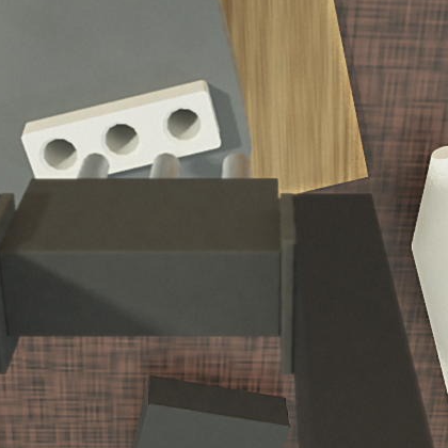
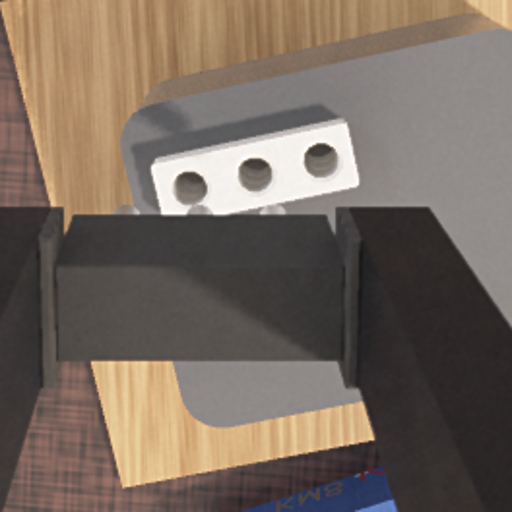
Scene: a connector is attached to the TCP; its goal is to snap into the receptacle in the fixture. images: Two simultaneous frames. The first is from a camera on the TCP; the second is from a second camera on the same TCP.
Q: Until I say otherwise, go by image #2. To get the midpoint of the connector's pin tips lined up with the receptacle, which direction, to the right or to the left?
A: right
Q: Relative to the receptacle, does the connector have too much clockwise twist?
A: Yes.
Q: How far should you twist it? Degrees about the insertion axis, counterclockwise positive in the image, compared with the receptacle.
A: +13
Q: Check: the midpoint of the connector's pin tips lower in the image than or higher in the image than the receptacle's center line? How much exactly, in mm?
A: lower, 3.3 mm
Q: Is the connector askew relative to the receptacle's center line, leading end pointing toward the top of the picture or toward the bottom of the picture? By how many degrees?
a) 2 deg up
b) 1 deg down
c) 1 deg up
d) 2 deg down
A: a
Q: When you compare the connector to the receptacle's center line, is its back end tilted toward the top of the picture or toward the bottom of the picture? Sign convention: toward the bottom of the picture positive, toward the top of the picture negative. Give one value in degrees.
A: 2
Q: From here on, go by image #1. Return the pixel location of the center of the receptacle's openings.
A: [121, 141]
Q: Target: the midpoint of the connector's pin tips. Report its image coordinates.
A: [166, 165]
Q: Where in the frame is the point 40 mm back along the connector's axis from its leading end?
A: [145, 274]
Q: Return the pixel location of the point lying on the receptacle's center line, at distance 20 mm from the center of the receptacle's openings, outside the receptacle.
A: [116, 185]
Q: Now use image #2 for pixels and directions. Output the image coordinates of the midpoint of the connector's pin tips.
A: [199, 218]
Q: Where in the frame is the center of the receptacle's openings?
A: [254, 175]
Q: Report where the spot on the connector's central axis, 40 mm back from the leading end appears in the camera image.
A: [199, 298]
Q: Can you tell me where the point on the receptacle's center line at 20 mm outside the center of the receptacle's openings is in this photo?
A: [252, 200]
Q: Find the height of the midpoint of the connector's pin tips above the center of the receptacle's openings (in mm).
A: 19.5 mm
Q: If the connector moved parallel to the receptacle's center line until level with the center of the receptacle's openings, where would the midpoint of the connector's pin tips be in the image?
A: [206, 192]
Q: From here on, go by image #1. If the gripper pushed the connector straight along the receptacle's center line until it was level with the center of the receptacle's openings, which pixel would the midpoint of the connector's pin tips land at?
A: [167, 123]
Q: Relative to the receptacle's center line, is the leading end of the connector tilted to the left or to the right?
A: right
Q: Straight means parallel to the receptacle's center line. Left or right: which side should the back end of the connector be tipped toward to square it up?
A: Right
